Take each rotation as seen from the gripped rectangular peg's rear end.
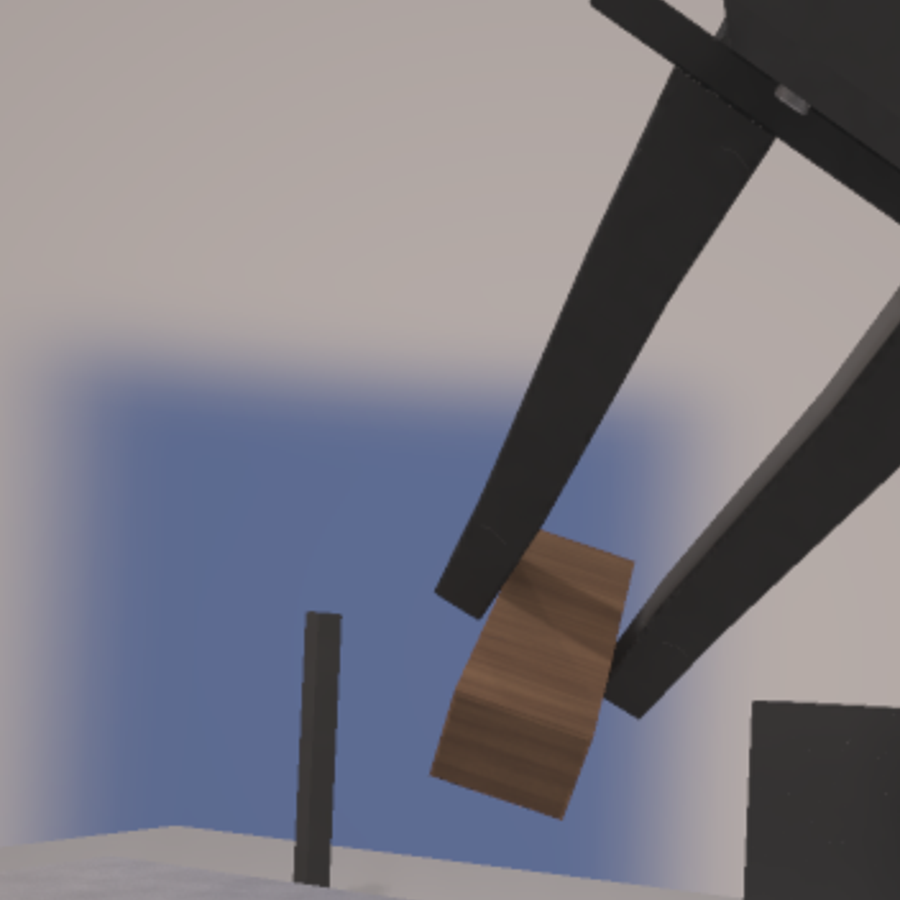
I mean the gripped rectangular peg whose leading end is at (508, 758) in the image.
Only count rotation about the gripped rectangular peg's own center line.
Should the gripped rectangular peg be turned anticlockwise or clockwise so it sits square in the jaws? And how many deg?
15.0° anticlockwise
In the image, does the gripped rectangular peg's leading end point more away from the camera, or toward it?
Toward
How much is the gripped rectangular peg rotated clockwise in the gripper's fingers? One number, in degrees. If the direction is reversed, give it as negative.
15.0
